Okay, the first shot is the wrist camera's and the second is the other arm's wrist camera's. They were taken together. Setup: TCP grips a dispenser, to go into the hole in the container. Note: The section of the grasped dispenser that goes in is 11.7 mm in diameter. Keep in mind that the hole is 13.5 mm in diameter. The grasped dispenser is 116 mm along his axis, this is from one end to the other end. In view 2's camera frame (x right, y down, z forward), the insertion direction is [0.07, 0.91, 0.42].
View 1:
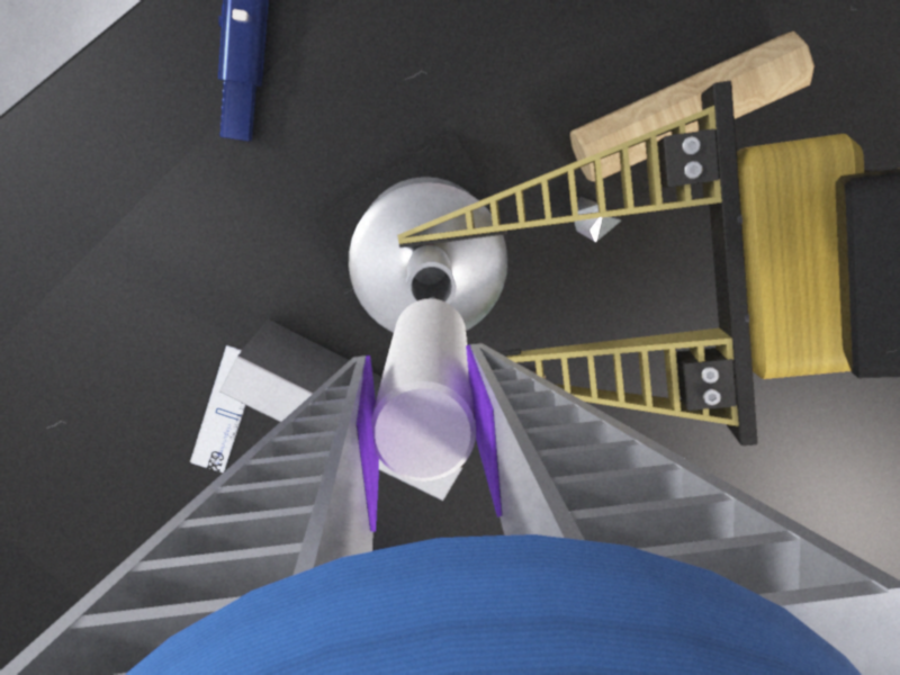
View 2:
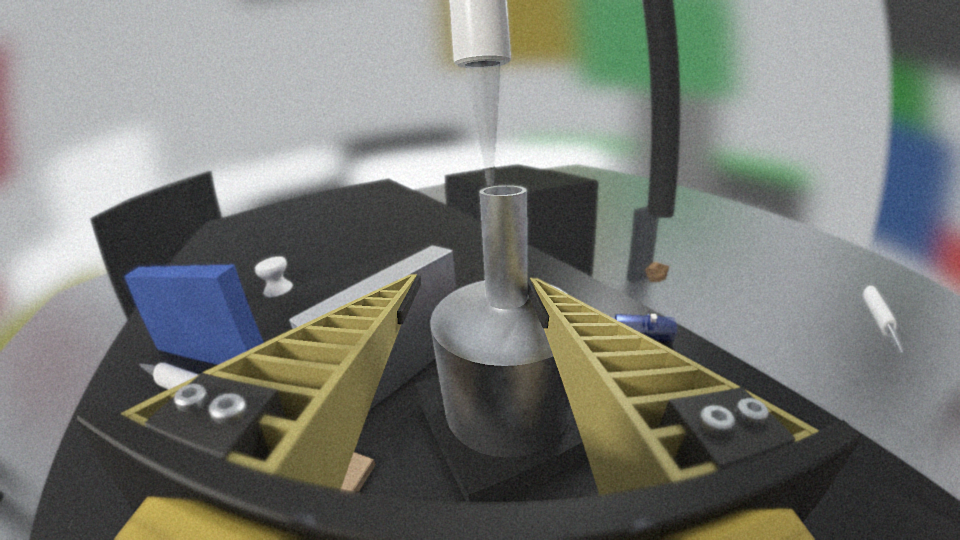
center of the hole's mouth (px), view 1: (431, 286)
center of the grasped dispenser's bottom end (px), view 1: (433, 300)
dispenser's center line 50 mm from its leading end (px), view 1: (430, 339)
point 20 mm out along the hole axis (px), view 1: (433, 298)
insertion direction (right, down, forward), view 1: [-0.05, -0.25, 0.97]
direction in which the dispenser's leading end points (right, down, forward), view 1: [-0.01, -0.25, 0.97]
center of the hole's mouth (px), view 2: (503, 190)
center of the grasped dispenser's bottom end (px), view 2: (490, 185)
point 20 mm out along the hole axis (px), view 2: (500, 132)
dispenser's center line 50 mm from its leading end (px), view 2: (481, 41)
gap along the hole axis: 2.0 mm
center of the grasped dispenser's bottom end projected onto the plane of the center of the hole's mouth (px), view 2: (490, 190)
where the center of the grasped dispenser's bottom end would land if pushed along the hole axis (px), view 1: (432, 299)
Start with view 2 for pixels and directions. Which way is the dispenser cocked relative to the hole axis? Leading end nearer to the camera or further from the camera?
nearer
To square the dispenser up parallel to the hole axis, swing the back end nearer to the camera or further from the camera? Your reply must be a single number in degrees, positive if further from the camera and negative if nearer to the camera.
-2.3
